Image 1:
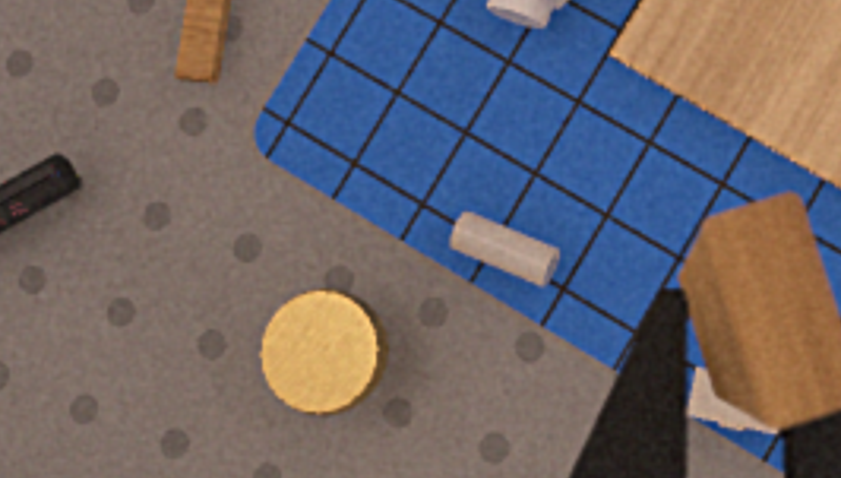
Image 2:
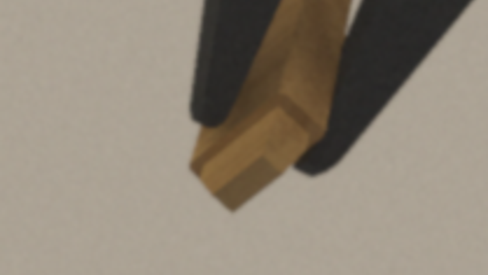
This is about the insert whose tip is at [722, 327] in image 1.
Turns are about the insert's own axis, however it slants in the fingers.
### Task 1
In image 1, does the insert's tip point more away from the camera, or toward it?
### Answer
Away

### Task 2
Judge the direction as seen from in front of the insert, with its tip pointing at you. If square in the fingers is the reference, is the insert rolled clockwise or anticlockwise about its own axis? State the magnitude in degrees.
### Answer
Clockwise, 19 degrees

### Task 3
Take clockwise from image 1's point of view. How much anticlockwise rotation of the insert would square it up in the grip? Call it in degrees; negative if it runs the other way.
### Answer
-19

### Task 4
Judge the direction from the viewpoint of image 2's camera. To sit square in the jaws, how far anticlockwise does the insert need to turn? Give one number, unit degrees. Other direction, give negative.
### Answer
19
